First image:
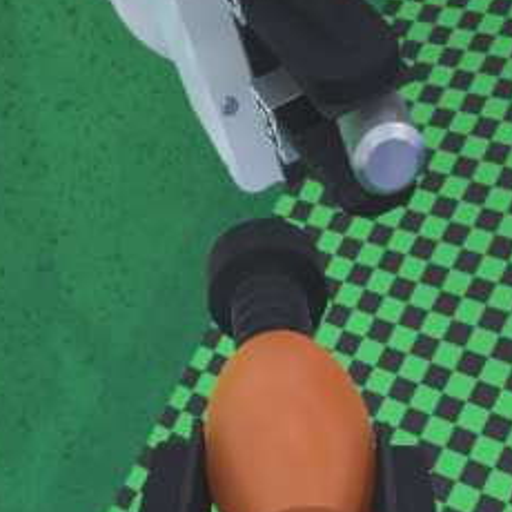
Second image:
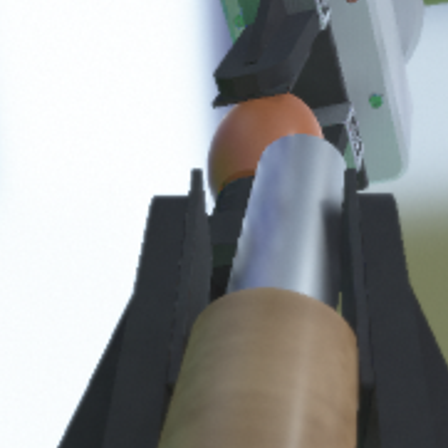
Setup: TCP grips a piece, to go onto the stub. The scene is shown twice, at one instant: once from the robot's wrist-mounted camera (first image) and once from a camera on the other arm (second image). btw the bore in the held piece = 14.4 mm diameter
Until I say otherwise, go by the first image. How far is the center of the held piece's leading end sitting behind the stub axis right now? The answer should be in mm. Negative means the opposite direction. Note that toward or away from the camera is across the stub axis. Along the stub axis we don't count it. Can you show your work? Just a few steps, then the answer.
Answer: The first image: leading end at (264, 270), stub at (391, 164)
The second image: leading end at (234, 296), stub at (303, 166)
Let g be the gap along the axis, d the offset away from the first image's camera, and s the offset to the right in the first image
s ≈ -29.0 mm
In the first image it looks 6.5 mm out along the axis: 0.49 g + 0.85 d + 0.18 s = 6.5
In the second image it looks -25.1 mm out along the axis: 0.52 g - 0.12 d + 0.84 s = -25.1
Solving: g = 1.6 mm, d = 12.9 mm
Answer: 12.9
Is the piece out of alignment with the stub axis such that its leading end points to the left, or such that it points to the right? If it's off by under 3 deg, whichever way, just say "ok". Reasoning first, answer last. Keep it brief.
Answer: Leading end at (264, 270)
50 mm back along its center line: (289, 451)
If it were straight, that would be at (289, 451)
The difference has a component of 0.0 px to the right
At about 6.23 px/mm, that's 0.0 / 6.23 = 0.0 mm
Its tail end leans asin(0.0 / 50) = 0° that way
Answer: ok
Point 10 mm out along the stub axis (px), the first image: (402, 191)
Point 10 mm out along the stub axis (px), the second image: (308, 135)
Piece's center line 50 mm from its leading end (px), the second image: (267, 156)
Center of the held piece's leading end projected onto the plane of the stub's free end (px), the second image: (232, 302)
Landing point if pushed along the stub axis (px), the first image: (263, 265)
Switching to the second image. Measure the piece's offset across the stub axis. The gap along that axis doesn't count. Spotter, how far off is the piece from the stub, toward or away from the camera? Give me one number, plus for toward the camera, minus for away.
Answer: -31.0 mm
